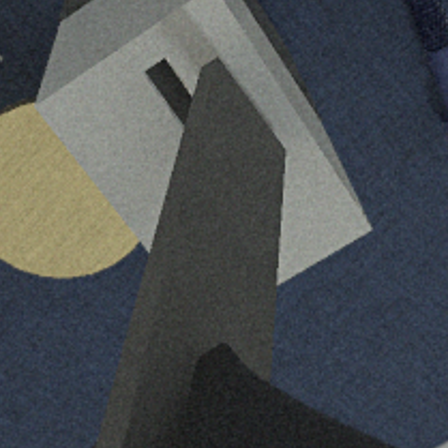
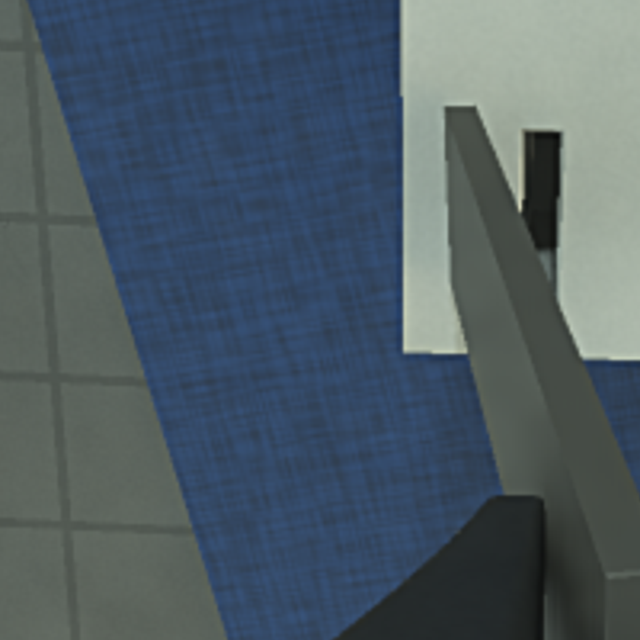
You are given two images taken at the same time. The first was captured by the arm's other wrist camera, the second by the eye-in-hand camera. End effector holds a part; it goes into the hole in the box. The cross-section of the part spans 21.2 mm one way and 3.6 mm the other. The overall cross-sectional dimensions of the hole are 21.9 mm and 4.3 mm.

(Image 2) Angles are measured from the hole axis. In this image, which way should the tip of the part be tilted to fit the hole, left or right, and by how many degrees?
Right, 10 degrees
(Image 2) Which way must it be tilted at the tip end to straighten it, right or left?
right
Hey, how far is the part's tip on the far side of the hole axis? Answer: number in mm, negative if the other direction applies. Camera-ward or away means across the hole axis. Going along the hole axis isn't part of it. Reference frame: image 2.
-2
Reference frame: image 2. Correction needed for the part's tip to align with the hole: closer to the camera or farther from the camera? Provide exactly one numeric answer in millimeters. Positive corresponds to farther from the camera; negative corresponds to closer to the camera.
+2
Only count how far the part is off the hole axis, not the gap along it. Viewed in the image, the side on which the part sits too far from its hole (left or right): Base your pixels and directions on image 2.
Left
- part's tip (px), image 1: [244, 109]
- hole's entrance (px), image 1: [189, 114]
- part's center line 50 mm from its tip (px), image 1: [218, 267]
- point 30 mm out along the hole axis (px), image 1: [198, 181]
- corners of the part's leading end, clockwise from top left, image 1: [201, 67], [218, 56], [286, 149], [269, 159]
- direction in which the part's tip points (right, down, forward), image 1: [0.12, -0.52, 0.84]
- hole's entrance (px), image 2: [539, 224]
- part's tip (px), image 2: [462, 195]
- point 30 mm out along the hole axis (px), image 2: [529, 322]
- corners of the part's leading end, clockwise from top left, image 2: [443, 106], [475, 104], [480, 281], [450, 283]
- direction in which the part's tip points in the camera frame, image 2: [-0.18, -0.36, 0.92]
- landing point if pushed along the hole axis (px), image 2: [464, 189]
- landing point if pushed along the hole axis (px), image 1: [243, 104]
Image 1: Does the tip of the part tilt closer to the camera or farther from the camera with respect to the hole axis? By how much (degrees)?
closer, 3°
